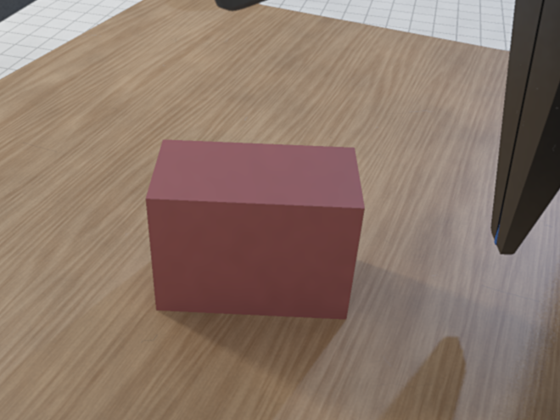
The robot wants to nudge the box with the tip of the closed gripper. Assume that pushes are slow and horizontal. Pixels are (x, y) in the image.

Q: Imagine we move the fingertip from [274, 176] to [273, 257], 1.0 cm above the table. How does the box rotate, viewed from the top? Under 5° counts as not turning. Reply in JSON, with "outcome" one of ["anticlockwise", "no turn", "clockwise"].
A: {"outcome": "clockwise"}
